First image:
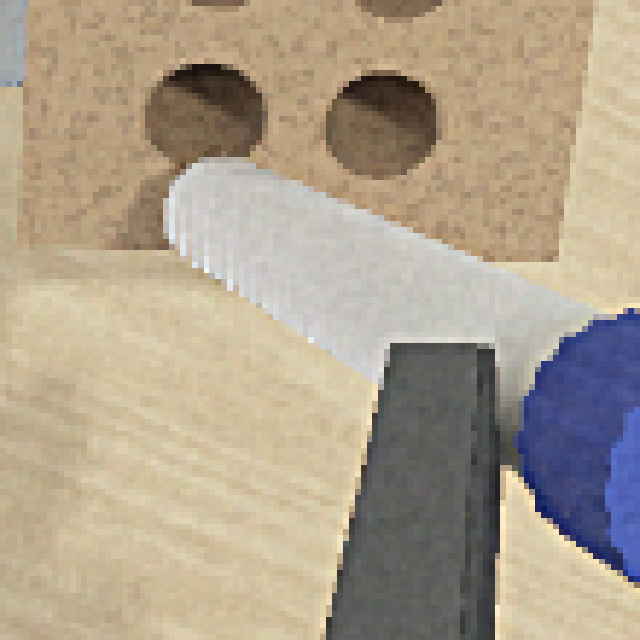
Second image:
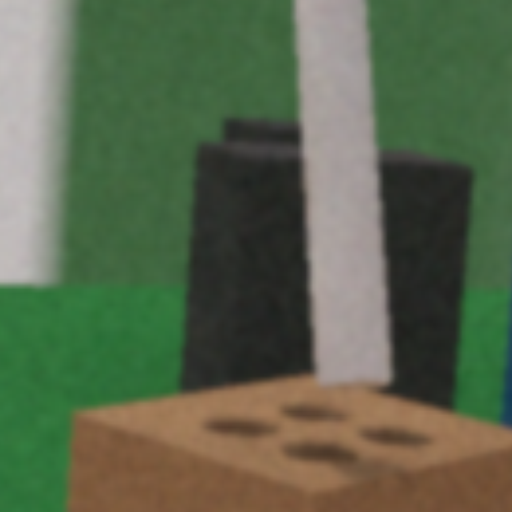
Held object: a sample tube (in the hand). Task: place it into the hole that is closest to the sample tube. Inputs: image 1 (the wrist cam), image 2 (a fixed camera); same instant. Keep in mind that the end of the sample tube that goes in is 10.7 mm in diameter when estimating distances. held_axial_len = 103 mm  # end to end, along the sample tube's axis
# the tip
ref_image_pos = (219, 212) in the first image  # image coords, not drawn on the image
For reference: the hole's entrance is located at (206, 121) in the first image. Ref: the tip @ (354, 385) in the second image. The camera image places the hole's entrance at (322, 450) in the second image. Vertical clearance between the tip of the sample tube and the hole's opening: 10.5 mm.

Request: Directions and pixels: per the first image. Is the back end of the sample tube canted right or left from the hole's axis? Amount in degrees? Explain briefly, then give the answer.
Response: Tip at (219, 212)
50 mm back along its center line: (390, 302)
If it were straight, that would be at (258, 524)
The difference has a component of 156.4 px right
At about 14.15 px/mm, that's 156.4 / 14.15 = 11.1 mm
Its back end leans asin(11.1 / 50) = 13° that way, so its tip points left
So: 13° right
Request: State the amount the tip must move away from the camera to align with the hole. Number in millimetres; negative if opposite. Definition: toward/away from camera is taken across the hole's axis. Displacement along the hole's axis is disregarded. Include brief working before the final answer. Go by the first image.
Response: The first image: tip at (219, 212), hole at (206, 121)
The second image: tip at (354, 385), hole at (322, 450)
Let g be the gap along the axis, d the offset away from the first image's camera, and s the offset to the right in the first image
s ≈ 0.2 mm
In the first image it looks 8.4 mm out along the axis: 0.42 g + 0.91 d = 8.4
In the second image it looks 9.6 mm out along the axis: 0.97 g - 0.13 d + 0.22 s = 9.6
Solving: g = 10.4 mm, d = 4.4 mm
So: -4.4
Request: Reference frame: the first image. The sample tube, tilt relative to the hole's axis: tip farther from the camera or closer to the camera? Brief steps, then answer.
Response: Tip at (219, 212)
50 mm back along its center line: (390, 302)
If it were straight, that would be at (258, 524)
The difference has a component of 174.8 px closer to the camera
At about 11.86 px/mm, that's 174.8 / 11.86 = 14.7 mm
Its back end leans asin(14.7 / 50) = 17° that way, so its tip points farther from the camera
So: Farther
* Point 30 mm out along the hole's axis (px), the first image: (224, 269)
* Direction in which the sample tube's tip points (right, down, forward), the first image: [-0.42, -0.11, 0.90]
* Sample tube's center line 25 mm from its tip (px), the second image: (343, 216)
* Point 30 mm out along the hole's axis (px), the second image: (338, 247)
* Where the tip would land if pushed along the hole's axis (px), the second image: (348, 456)
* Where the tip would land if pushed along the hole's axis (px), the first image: (213, 163)
